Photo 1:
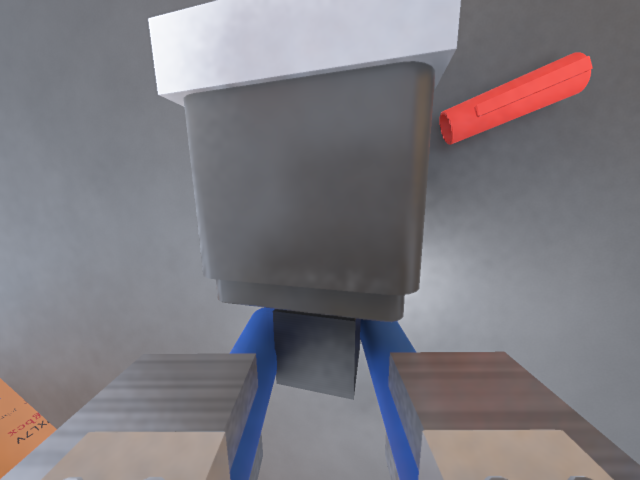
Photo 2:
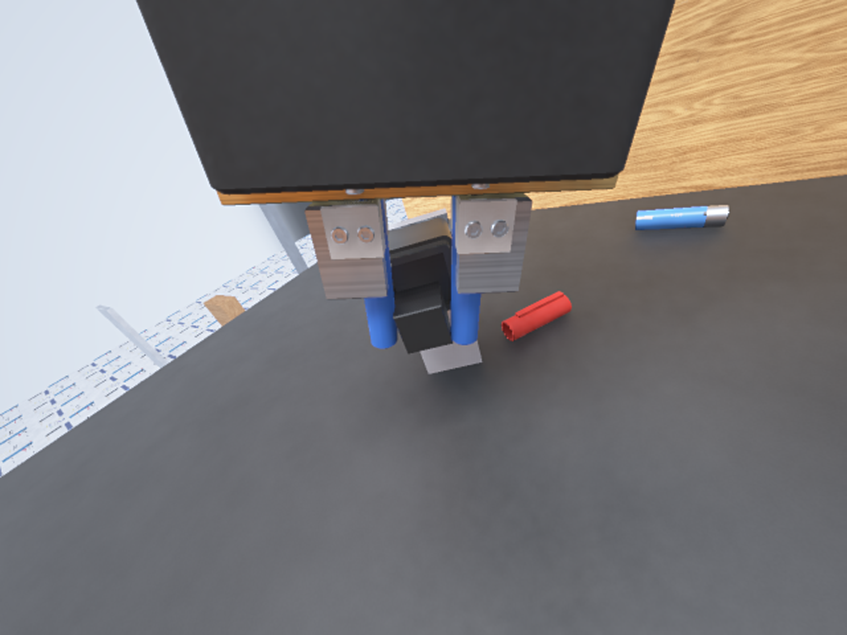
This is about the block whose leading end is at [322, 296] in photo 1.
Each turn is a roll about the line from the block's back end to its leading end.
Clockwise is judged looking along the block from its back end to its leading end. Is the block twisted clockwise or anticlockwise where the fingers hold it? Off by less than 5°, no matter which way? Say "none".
Anticlockwise
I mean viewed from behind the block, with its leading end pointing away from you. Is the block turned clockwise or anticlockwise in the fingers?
Anticlockwise
